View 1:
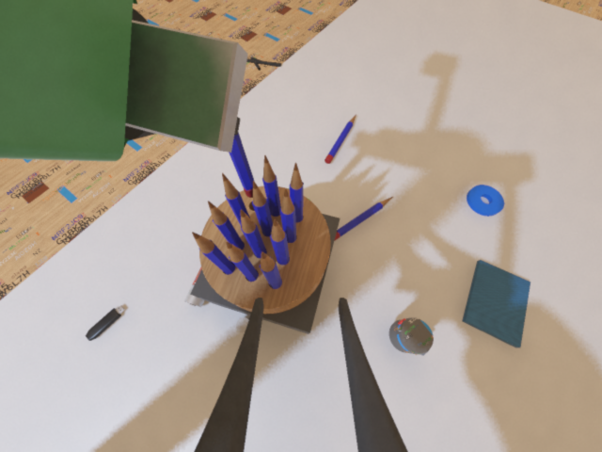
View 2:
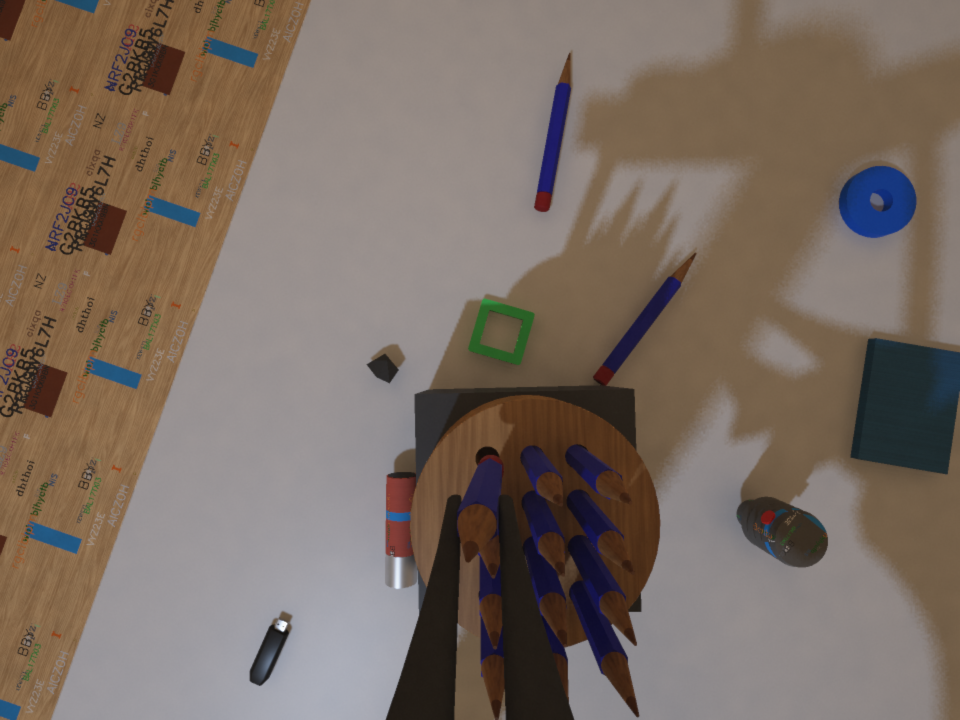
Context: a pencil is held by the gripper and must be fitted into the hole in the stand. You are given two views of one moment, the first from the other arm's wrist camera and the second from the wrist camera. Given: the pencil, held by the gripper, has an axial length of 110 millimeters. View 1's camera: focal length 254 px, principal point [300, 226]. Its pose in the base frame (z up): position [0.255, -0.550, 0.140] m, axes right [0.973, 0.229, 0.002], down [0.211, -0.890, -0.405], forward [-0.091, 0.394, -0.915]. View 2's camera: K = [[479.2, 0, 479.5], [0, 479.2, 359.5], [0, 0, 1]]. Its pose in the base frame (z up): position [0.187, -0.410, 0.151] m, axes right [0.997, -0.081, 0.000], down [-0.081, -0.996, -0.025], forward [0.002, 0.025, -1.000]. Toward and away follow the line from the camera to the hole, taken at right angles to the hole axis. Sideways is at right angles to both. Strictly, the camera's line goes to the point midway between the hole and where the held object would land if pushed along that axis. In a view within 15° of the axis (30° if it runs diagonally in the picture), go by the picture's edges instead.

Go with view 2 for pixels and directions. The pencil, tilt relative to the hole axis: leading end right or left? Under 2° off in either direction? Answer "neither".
Right
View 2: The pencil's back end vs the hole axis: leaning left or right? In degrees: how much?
3.5° left
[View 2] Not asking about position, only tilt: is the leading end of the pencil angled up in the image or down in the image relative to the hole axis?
Down
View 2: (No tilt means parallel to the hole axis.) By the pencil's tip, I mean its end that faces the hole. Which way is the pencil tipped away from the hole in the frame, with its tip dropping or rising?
dropping
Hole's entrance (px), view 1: [254, 205]
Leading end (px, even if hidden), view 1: [252, 193]
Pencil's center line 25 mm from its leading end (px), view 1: [245, 174]
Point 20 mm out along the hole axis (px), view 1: [251, 194]
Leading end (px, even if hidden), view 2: [491, 467]
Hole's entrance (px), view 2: [487, 458]
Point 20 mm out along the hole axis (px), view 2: [488, 467]
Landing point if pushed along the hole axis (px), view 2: [489, 457]
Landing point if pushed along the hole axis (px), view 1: [256, 205]
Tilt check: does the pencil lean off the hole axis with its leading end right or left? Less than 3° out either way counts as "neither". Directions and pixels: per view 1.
neither
